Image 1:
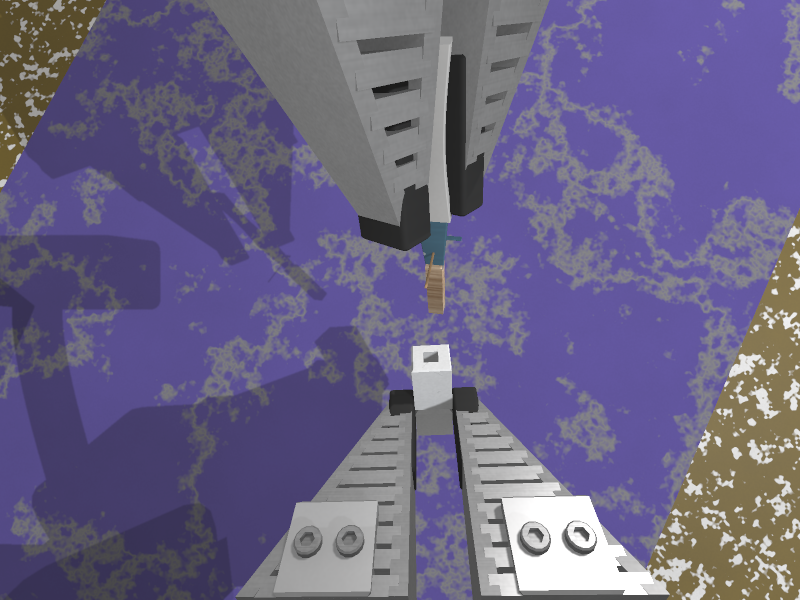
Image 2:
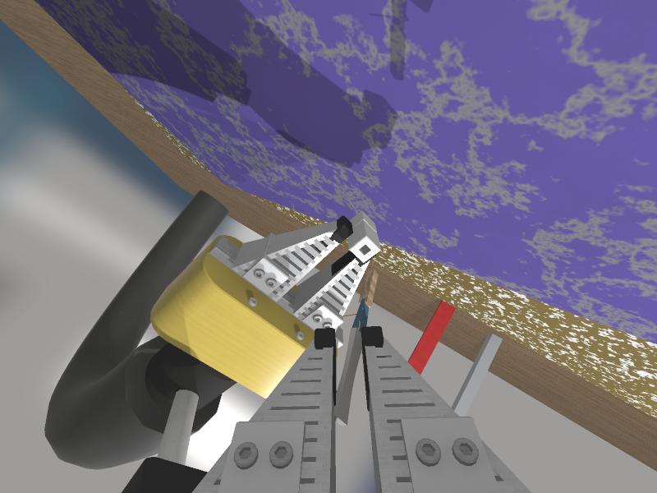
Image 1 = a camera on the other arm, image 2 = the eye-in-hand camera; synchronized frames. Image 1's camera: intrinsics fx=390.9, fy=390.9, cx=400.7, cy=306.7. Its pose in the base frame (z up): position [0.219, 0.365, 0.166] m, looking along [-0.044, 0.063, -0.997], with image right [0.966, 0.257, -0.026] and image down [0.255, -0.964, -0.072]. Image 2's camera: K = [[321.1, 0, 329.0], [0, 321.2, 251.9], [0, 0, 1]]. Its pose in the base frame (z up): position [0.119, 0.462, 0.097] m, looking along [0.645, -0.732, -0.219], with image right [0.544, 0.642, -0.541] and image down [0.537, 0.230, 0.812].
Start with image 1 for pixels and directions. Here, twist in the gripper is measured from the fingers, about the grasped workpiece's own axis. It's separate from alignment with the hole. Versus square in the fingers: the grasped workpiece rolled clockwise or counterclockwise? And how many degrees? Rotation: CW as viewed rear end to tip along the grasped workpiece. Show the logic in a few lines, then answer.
Across its tip, its midline runs from (429, 307) to (444, 308)
Square in the fingers, that would run from (431, 304) to (442, 311)
So it's rolled about 29° counterclockwise
Answer: counterclockwise, 29°

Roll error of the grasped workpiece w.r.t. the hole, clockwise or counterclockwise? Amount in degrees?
clockwise, 13°

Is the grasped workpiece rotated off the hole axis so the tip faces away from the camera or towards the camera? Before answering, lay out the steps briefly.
If it were straight, the grasped workpiece would be seen about 55° from end-on
It's seen about 36° from end-on
Its rear end leans 55 - 36 = 19° towards the camera, so its tip points away from the camera
Answer: away

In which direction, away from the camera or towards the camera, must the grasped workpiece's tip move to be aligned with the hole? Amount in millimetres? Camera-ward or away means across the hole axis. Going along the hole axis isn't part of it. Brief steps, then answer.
Image 1: tip at (436, 308), hole at (430, 356)
Image 2: tip at (372, 272), hole at (364, 249)
Let g be the gap along the axis, d the offset away from image 1's camera, and s the offset to the right in image 1
s ≈ 2.3 mm
In image 1 it looks 12.6 mm out along the axis: 0.74 g + 0.67 d - 0.01 s = 12.6
In image 2 it looks 10.2 mm out along the axis: 0.53 g - 0.45 d + 0.72 s = 10.2
Solving: g = 16.6 mm, d = 0.5 mm
Answer: towards, 0.5 mm

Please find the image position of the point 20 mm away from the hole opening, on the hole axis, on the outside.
(427, 298)

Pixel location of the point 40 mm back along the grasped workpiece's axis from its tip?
(430, 177)

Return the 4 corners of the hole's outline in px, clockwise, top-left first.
(423, 352), (437, 351), (438, 361), (423, 362)

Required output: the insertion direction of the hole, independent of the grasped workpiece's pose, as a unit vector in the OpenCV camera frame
[0.09, 0.82, 0.57]

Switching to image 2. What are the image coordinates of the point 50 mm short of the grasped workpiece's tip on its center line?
(346, 383)

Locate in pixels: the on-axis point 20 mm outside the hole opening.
(368, 274)

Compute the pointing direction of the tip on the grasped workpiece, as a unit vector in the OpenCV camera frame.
[0.26, -0.69, 0.68]

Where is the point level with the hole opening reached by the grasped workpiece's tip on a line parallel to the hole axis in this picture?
(368, 252)

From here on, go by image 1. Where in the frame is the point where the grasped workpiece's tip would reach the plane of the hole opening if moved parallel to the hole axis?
(438, 355)

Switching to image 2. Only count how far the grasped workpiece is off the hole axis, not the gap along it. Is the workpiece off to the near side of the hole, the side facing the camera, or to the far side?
far

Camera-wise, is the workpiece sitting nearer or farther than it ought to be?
farther

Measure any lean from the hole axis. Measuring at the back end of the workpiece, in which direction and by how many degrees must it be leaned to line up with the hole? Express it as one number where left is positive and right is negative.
-17°
